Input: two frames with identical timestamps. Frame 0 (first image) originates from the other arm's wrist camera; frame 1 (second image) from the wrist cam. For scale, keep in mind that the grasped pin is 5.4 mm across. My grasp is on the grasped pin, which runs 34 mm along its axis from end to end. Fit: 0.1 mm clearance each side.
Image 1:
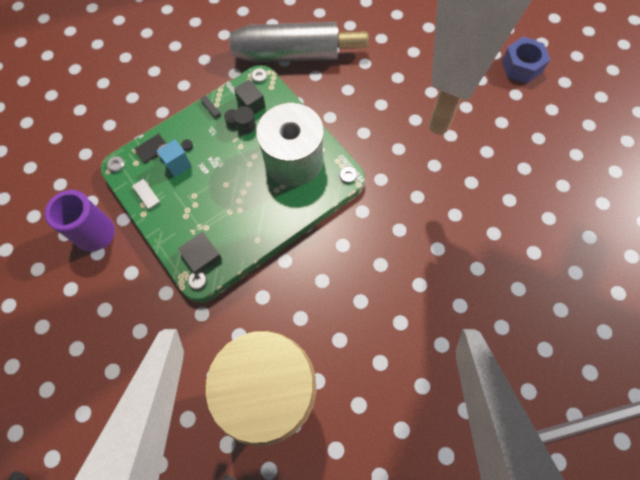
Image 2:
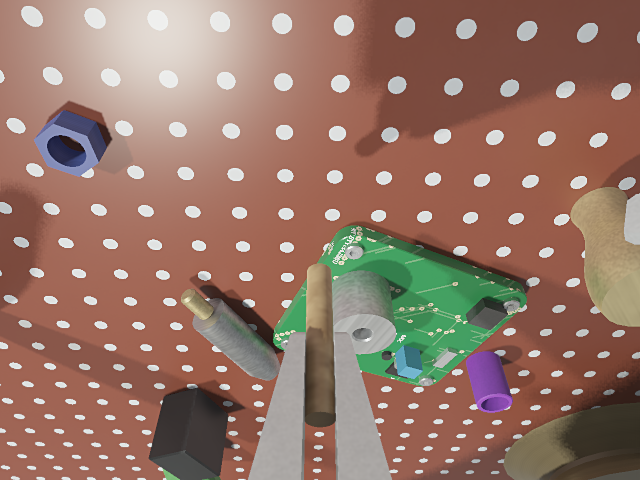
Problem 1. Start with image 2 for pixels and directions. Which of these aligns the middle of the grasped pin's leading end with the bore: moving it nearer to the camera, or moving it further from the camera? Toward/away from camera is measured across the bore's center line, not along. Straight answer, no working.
Further
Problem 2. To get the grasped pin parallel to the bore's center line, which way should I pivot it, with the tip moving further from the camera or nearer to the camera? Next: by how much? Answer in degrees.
0°
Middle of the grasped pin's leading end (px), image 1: [439, 125]
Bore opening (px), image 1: [290, 130]
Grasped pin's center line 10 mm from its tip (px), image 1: [447, 102]
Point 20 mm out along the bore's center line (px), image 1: [284, 85]
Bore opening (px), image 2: [363, 335]
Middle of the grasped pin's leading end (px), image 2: [319, 272]
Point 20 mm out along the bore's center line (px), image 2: [367, 398]
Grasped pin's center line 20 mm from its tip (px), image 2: [319, 348]
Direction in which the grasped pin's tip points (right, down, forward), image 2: [-0.01, -0.68, 0.73]
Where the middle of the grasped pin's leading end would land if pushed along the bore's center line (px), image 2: [319, 235]
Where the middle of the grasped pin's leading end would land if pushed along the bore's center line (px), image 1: [430, 149]
